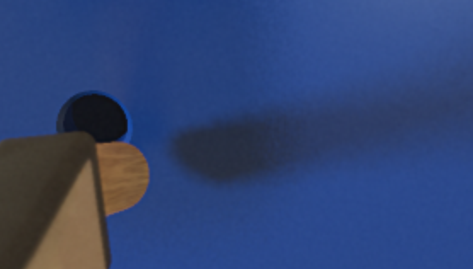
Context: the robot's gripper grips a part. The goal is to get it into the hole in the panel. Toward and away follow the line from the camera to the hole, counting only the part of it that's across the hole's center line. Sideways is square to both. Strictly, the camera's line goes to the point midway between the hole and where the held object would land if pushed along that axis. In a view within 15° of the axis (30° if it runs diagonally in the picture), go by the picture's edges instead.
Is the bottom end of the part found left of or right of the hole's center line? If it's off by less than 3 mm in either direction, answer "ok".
right
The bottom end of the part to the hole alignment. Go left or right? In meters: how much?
0.0069 m left
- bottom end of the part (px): (117,176)
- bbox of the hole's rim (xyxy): [62, 96, 126, 158]
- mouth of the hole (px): (94,127)
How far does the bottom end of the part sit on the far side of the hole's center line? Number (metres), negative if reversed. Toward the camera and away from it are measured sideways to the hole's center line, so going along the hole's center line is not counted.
+0.0011
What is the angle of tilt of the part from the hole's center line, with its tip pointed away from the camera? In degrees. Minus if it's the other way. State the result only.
+15
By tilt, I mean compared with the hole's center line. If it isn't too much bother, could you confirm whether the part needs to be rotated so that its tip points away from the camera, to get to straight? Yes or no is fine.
No
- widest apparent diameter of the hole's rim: 65 px
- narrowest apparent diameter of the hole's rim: 62 px
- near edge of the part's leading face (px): (135,147)
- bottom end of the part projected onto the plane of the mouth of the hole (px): (128,151)
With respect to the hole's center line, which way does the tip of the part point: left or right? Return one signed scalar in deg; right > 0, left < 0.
+17
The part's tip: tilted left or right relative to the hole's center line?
right
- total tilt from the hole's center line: 22°
